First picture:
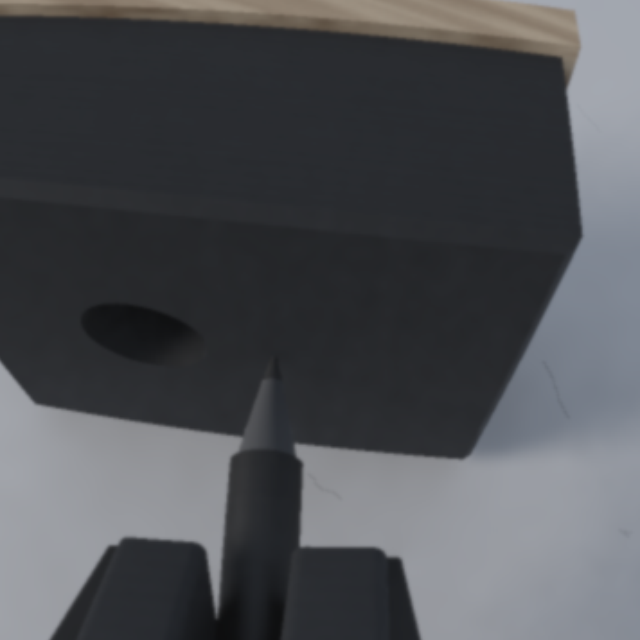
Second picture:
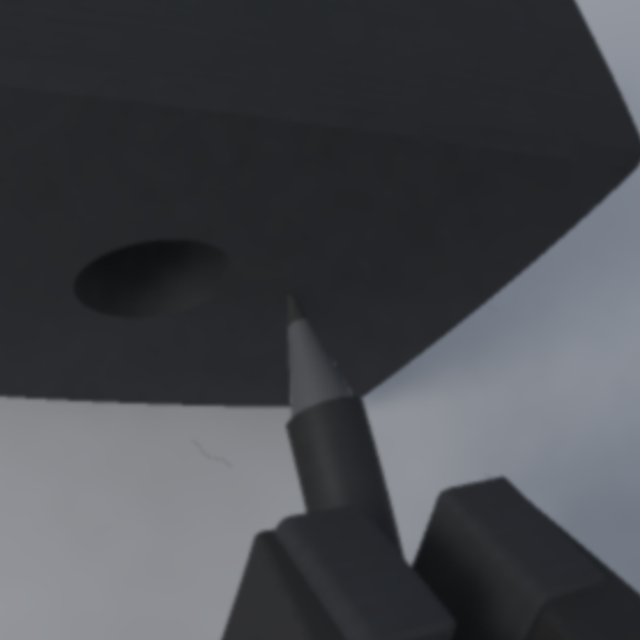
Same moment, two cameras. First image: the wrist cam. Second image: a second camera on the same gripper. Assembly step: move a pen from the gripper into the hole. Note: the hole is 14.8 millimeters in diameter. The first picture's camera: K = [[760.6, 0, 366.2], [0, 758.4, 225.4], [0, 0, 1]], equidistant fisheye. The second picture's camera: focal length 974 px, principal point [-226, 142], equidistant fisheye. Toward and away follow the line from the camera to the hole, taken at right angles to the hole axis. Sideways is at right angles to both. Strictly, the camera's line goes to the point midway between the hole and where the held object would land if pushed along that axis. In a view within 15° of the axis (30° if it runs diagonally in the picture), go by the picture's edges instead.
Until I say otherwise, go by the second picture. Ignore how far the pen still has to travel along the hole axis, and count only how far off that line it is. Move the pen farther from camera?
No
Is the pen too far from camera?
Yes
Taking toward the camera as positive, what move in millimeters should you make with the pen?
8.1 mm
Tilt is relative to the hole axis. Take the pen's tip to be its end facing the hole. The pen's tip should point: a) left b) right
b
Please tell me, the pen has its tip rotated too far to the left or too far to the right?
Too far to the left.
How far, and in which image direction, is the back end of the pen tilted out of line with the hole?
6° to the right
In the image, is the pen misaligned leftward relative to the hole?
No
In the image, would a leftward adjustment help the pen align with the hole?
Yes
